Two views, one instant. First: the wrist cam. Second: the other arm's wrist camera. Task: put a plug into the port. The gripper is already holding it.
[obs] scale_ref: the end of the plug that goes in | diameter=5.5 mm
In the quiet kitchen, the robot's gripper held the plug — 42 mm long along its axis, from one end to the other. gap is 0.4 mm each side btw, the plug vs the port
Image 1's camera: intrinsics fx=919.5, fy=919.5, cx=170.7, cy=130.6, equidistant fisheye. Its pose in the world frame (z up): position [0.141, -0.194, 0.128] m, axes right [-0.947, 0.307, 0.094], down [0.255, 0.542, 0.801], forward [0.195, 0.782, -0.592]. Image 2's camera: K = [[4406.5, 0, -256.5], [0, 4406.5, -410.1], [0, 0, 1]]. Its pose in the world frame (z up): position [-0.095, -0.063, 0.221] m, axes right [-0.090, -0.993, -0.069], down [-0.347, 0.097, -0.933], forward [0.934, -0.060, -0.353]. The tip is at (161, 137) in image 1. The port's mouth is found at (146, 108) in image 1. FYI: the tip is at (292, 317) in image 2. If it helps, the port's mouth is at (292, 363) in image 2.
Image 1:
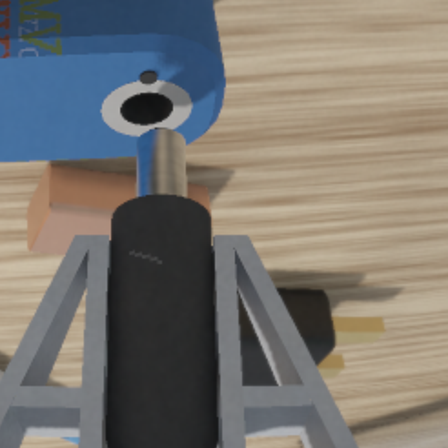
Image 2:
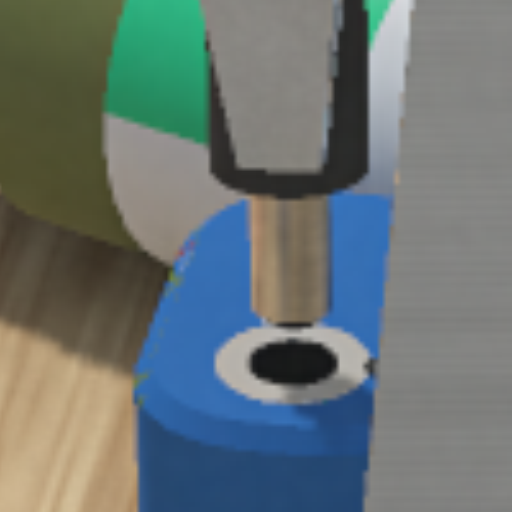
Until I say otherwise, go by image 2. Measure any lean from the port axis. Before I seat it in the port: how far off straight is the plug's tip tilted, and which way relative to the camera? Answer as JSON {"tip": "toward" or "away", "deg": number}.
{"tip": "toward", "deg": 5}

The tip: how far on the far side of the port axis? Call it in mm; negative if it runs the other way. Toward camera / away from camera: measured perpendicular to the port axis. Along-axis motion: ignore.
-1.3

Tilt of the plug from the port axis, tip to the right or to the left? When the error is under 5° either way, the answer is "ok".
ok
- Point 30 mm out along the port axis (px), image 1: (171, 348)
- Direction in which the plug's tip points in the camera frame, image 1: [-0.01, -0.81, 0.59]
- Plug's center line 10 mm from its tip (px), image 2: (289, 180)
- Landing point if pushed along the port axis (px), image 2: (293, 373)
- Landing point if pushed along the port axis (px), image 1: (157, 106)
